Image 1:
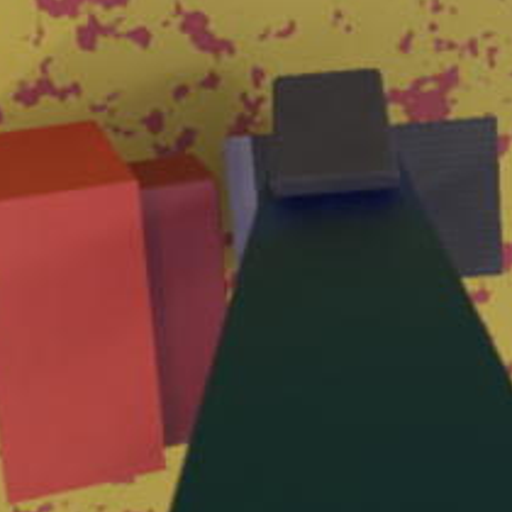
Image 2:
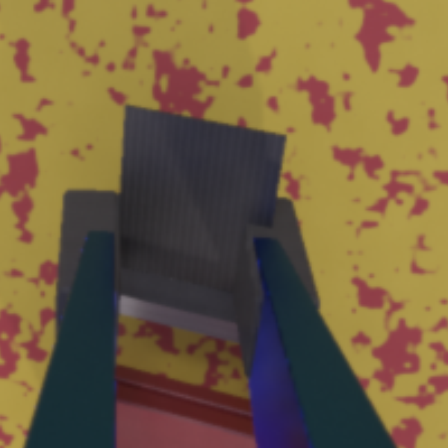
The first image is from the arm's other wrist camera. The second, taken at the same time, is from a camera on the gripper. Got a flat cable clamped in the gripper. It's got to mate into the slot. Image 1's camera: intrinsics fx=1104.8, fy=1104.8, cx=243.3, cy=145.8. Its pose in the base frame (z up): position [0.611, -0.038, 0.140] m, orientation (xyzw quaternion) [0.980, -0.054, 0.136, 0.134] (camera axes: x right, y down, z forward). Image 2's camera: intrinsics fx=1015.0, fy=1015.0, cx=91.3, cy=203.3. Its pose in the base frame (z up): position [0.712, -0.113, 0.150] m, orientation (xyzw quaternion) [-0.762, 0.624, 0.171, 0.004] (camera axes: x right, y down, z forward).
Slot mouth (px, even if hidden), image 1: (215, 292)
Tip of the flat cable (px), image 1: (231, 217)
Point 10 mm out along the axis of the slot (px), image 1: (283, 279)
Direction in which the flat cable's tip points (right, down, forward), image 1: [-0.99, 0.08, 0.07]
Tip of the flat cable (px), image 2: (181, 327)
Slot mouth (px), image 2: (192, 401)
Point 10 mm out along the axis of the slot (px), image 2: (204, 343)
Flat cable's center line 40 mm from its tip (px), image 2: (204, 120)
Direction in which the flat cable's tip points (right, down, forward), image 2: [-0.04, 0.84, 0.54]
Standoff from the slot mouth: 6.5 mm
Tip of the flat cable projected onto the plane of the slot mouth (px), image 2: (174, 362)
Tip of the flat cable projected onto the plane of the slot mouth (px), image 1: (190, 224)
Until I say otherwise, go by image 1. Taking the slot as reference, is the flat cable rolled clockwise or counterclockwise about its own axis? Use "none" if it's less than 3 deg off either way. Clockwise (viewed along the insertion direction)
none
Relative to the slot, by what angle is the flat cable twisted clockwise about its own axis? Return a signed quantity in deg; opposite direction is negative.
2
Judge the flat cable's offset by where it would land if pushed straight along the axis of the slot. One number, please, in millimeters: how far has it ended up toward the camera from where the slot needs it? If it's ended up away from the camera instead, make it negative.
-10.2 mm
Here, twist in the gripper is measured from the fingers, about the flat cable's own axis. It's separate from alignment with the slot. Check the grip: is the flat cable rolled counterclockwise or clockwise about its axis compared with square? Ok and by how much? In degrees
Clockwise, 18 deg
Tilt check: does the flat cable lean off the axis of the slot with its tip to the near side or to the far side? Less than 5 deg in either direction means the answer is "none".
Far side
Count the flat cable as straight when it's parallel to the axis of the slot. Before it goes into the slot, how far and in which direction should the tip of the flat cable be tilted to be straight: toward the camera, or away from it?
18° toward the camera
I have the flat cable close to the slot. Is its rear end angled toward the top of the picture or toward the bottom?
Bottom
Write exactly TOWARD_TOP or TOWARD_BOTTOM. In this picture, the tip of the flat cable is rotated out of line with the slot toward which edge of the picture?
TOWARD_TOP
